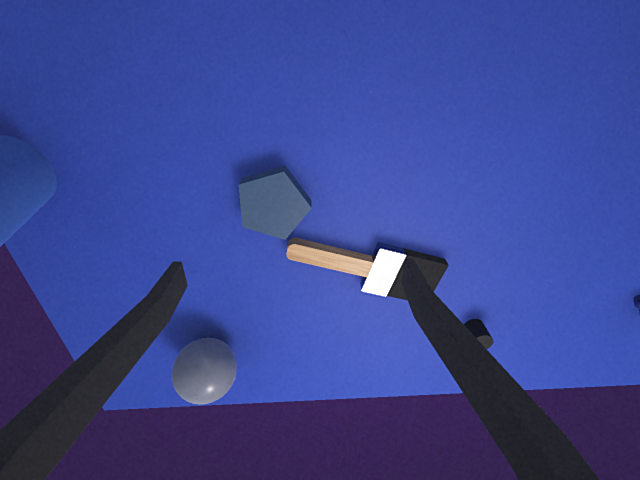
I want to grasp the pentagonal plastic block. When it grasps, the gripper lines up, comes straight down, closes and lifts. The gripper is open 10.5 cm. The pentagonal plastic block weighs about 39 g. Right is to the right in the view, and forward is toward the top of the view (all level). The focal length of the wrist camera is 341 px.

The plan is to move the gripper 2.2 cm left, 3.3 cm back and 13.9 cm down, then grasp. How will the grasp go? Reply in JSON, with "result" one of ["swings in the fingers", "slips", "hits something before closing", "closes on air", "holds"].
{"result": "holds"}
